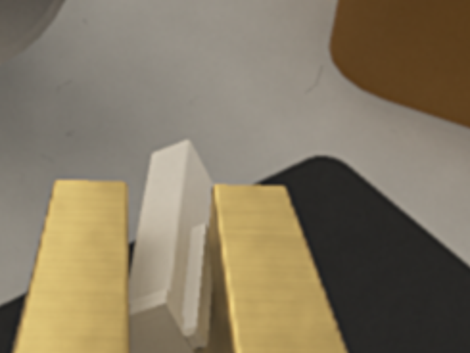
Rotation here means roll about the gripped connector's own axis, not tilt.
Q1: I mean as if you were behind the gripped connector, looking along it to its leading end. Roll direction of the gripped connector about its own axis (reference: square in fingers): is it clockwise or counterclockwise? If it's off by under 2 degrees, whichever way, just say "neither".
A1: Counterclockwise

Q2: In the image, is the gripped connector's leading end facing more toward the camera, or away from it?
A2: Away

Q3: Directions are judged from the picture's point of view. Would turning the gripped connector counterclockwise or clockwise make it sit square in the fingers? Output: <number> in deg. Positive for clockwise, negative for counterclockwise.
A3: 29
